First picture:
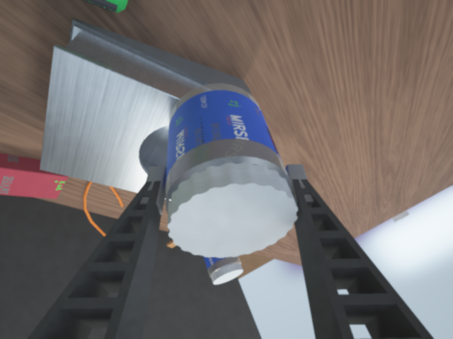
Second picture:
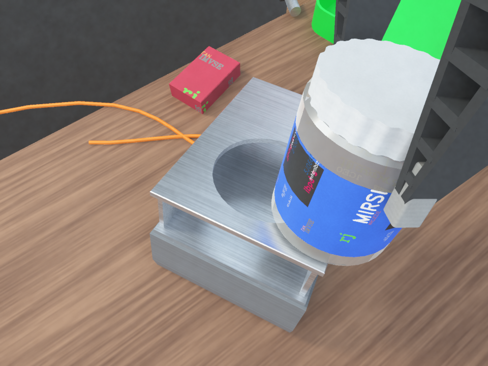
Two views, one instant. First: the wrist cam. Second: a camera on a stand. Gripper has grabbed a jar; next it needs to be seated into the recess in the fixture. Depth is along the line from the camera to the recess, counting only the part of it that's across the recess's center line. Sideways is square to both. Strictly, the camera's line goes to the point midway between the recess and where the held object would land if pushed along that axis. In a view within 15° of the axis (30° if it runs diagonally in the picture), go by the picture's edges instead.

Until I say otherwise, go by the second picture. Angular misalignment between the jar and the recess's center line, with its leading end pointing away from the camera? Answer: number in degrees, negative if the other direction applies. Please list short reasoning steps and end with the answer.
If it were straight, the jar would be seen about 42° from end-on
It's seen about 42° from end-on
Its tail end leans 42 - 42 = 0°
So: 0
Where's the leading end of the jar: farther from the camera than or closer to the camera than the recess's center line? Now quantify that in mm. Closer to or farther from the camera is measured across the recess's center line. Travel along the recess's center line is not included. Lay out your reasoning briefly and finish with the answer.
The second picture: leading end at [329, 213], recess at [269, 176]
The first picture: leading end at [216, 125], recess at [183, 159]
Let g be the gap along the axis, d the offset away from the second picture's camera, and s the offset to the right in the second picture
s ≈ 38.3 mm
In the second picture it looks -10.9 mm out along the axis: 0.7 g + 0.71 d - 0.1 s = -10.9
In the first picture it looks 22.9 mm across the axis (right is positive): -0.94 d + 0.33 s = 22.9
Solving: g = 1.0 mm, d = -10.9 mm
So: Closer, 10.9 mm
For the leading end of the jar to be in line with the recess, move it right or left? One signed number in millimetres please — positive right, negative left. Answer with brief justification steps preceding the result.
Leading end at [329, 213], recess at [269, 176]
Gap along the axis ≈ 0.5 mm
Pushed straight in, it lands at [329, 214]
Its miss has a component of 69.4 px right
Scale that way ≈ 1.81 px/mm
Offset = 69.4 / 1.81 = 38.3 mm
So: -38.3
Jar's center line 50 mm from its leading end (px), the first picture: [225, 176]
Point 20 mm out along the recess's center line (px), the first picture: [183, 177]
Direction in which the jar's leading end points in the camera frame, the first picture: [-0.13, -0.70, 0.70]
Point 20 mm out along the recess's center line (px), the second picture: [276, 151]
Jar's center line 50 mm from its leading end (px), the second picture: [365, 145]
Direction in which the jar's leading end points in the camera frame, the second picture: [-0.12, 0.66, 0.74]
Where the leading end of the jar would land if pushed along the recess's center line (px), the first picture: [216, 125]
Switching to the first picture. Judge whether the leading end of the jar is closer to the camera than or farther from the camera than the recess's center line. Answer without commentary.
Closer
